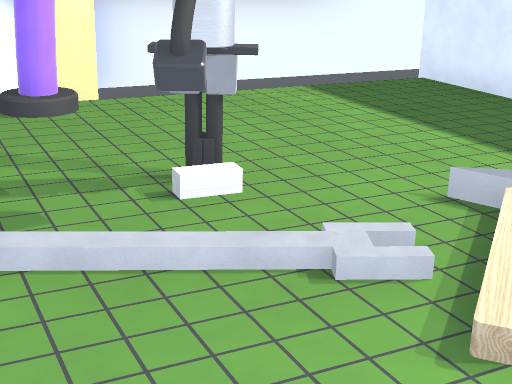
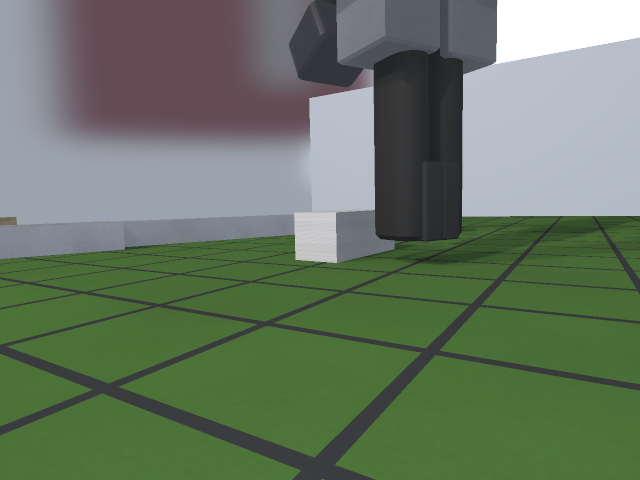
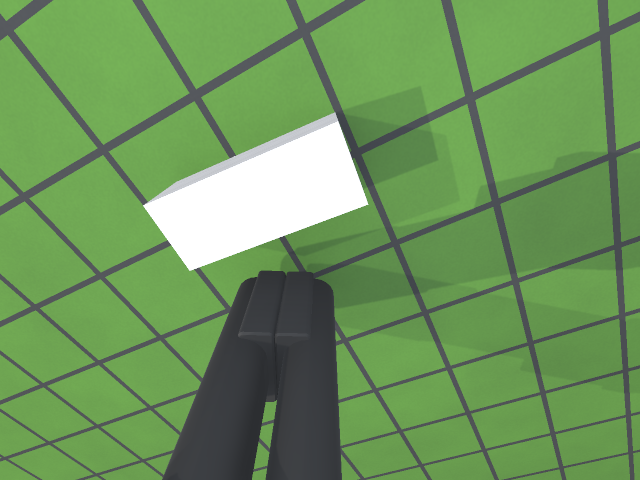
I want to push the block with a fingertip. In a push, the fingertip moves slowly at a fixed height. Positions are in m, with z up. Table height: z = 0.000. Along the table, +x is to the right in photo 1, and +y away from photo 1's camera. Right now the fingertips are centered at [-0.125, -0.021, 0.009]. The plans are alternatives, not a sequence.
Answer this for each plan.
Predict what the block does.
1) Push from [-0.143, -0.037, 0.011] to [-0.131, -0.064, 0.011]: It slides, and turns counterclockwise by about 45° (seen from above).
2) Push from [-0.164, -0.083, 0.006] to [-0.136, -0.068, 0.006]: It slides along with almost no turn.
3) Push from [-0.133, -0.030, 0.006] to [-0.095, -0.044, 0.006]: It slides, and turns clockwise by about 30° (seen from above).
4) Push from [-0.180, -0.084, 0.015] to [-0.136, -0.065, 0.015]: It slides along with almost no turn.
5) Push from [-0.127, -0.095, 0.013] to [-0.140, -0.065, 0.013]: It slides, and turns clockwise by about 45° (seen from above).
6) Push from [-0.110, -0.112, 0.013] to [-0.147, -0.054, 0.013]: It slides, and turns clockwise by about 60° (seen from above).
